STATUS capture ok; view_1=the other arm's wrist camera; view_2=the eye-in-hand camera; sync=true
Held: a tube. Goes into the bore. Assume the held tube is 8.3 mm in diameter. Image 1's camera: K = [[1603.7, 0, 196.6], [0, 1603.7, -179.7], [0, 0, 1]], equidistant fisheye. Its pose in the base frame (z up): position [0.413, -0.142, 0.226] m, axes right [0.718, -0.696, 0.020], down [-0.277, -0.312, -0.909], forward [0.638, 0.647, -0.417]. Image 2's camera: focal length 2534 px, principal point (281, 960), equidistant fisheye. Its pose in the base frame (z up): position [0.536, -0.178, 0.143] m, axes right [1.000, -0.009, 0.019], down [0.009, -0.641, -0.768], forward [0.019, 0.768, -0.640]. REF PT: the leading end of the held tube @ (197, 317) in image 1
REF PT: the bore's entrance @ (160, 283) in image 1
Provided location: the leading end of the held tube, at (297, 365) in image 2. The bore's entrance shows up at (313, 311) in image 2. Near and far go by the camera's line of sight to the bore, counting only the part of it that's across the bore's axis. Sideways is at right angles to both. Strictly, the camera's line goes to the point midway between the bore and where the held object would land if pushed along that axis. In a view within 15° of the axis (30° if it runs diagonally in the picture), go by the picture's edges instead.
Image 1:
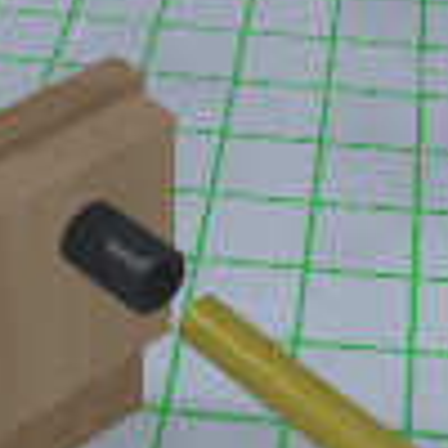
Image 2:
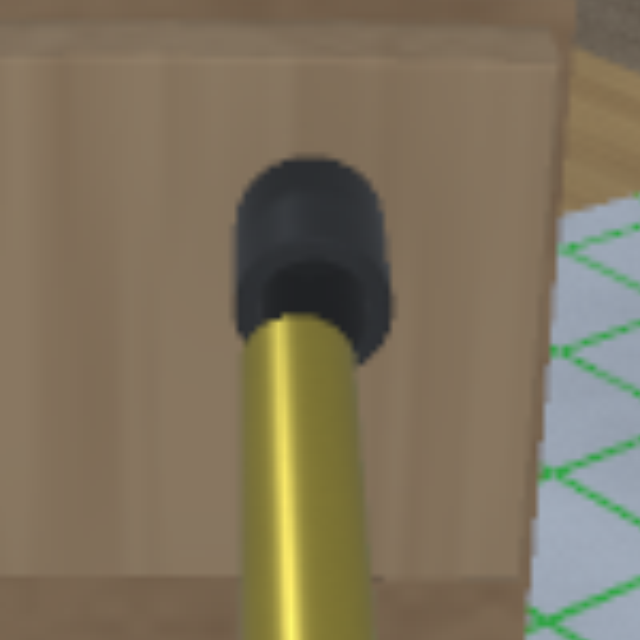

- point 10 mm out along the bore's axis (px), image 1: (206, 315)
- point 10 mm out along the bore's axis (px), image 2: (316, 371)
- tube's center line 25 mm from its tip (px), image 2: (306, 578)
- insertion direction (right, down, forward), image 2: [-0.01, -0.64, 0.77]
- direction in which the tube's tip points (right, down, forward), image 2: [-0.02, -0.72, 0.70]
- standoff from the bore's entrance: 0.95 cm
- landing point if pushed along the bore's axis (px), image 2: (295, 308)
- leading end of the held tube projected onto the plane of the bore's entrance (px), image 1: (153, 286)
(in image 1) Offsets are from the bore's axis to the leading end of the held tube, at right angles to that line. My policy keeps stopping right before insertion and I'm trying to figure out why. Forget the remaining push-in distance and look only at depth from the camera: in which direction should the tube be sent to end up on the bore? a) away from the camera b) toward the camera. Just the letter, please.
a
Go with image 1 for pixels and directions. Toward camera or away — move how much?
1.0 mm away from the camera.
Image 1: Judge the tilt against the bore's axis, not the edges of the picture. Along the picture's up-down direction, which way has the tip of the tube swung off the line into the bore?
Upward
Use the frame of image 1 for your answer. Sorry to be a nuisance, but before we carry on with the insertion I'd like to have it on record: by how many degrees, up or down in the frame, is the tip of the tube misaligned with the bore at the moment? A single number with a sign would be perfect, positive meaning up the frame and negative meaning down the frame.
+3°
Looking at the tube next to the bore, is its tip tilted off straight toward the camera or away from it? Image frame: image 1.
Its tip is tilted off toward the camera.
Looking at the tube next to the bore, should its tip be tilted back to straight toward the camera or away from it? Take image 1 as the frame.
Its tip should be tilted back away from the camera.
